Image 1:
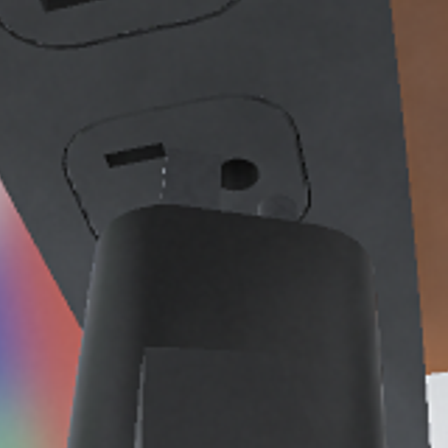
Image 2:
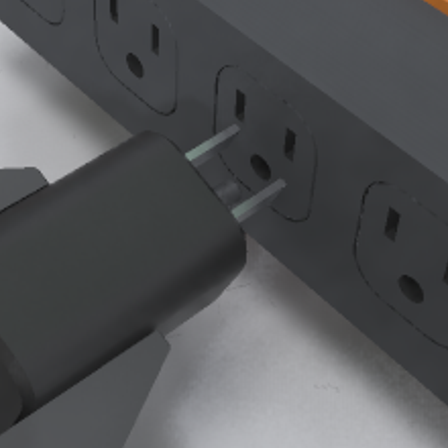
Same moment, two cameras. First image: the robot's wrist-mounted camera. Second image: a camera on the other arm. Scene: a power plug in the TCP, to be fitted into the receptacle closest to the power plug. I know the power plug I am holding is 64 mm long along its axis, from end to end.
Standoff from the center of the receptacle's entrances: 4 mm
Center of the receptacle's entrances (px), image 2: (262, 145)
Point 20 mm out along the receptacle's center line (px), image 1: (193, 310)
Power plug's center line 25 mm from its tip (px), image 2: (144, 239)
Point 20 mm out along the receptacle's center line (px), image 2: (178, 198)
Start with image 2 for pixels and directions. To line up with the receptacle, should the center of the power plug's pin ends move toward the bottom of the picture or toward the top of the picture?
Up
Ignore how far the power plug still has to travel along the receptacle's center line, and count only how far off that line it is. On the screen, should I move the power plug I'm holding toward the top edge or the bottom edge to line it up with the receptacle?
top
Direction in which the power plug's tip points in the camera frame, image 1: [0.01, -0.85, 0.52]
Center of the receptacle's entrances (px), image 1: (189, 183)
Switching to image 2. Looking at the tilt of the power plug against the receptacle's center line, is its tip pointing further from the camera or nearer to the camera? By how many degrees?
Further, 5 degrees
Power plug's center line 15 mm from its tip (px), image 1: (225, 293)
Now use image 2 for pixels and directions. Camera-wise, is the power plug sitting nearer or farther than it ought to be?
farther
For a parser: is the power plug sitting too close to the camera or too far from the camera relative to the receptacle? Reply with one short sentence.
It is too far from the camera.
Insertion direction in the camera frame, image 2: [0.78, -0.47, 0.41]
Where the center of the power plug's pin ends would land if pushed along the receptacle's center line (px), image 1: (227, 175)
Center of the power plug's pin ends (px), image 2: (245, 174)
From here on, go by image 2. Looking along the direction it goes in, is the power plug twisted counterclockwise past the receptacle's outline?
No.
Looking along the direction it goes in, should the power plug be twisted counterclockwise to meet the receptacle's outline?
Yes.
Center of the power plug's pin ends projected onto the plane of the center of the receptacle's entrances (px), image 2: (261, 164)
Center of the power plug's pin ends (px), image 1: (229, 199)
